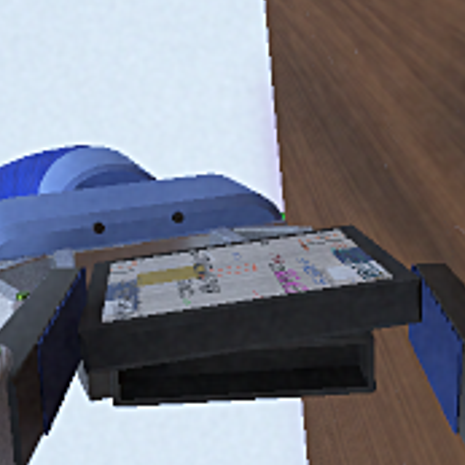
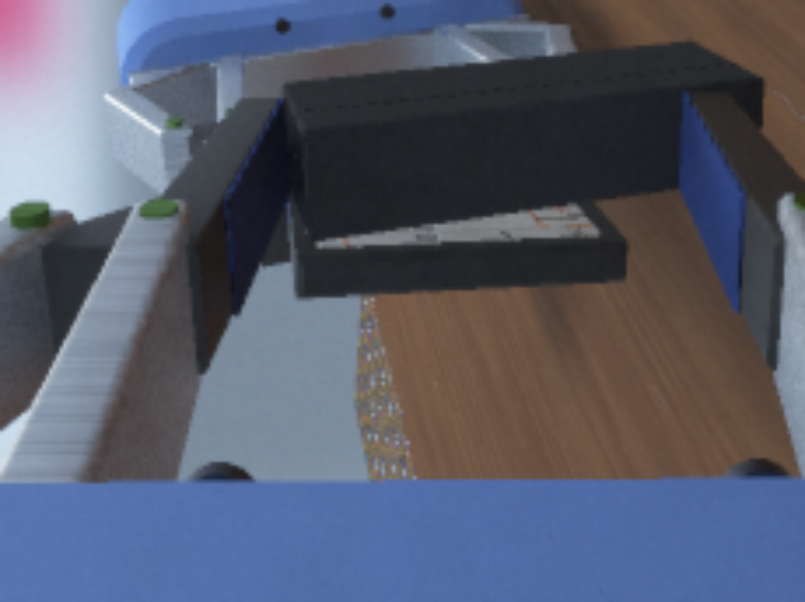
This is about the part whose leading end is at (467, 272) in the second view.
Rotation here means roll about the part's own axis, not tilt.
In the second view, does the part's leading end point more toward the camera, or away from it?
toward
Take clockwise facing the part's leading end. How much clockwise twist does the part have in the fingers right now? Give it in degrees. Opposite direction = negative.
7
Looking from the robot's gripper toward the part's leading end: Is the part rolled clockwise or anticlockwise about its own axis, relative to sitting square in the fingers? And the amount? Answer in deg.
anticlockwise, 7°
